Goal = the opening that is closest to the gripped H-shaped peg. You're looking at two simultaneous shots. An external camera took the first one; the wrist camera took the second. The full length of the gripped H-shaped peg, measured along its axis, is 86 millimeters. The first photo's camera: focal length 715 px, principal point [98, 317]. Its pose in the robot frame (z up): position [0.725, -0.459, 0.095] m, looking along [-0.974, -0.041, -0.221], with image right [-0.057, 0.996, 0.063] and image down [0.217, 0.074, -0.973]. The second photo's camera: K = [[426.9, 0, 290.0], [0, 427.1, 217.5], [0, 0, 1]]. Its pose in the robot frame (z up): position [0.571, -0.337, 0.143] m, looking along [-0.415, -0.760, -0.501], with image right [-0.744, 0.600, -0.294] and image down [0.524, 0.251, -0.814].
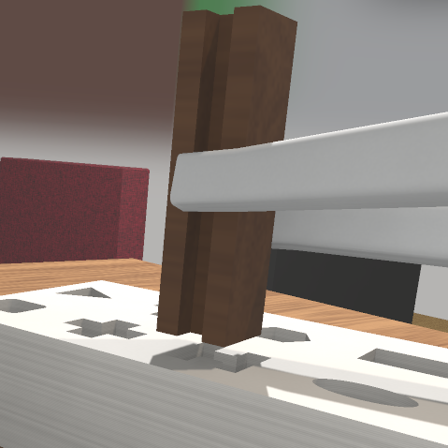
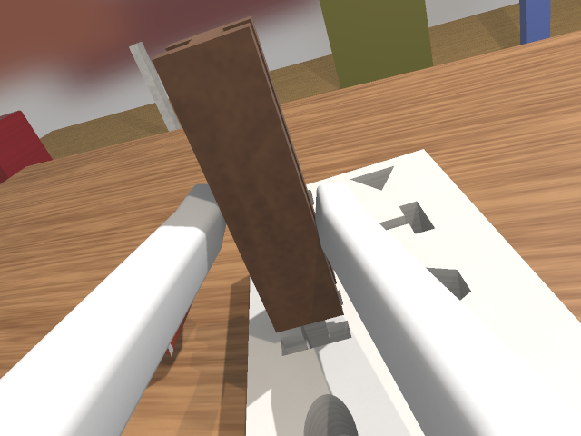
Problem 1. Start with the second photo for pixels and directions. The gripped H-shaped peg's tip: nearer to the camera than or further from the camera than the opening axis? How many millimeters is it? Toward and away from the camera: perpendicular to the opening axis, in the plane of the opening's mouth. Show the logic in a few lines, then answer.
The second photo: bottom at [306, 300], opening at [312, 321]
The first photo: bottom at [209, 333], opening at [218, 356]
Let g be the gap along the axis, d the offset away from the second photo's camera, and s the offset to the right in the second photo
s ≈ 0.6 mm
In the second photo it looks 7.1 mm out along the axis: 0.72 g + 0.69 d = 7.1
In the first photo it looks -3.4 mm across the axis (right is positive): -0.95 d + 0.32 s = -3.4
Solving: g = 6.2 mm, d = 3.8 mm
So: 3.8 mm further

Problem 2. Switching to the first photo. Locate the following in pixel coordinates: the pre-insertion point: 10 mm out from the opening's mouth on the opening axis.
[222, 322]

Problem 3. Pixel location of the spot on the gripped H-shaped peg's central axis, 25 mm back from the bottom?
[217, 247]

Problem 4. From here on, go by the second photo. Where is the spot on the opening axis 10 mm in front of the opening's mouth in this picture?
[304, 299]

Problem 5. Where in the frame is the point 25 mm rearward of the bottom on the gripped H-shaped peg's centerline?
[284, 241]

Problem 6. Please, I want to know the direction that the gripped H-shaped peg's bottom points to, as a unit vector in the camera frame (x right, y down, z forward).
[0.29, 0.81, 0.50]

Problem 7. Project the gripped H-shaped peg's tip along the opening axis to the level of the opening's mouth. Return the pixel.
[311, 313]

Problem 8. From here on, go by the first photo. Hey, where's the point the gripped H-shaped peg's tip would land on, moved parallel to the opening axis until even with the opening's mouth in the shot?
[207, 353]
